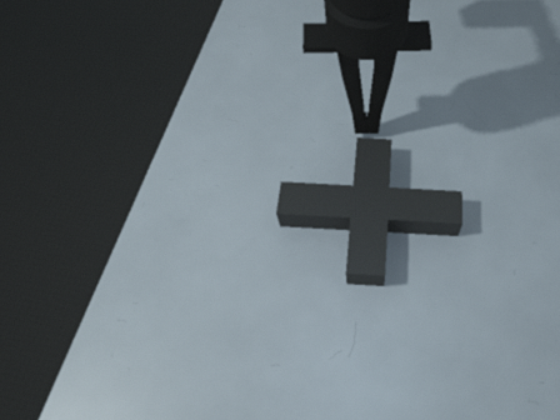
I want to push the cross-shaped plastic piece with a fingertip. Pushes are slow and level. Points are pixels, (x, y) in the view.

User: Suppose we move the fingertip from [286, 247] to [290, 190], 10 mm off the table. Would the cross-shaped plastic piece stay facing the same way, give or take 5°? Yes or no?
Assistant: No
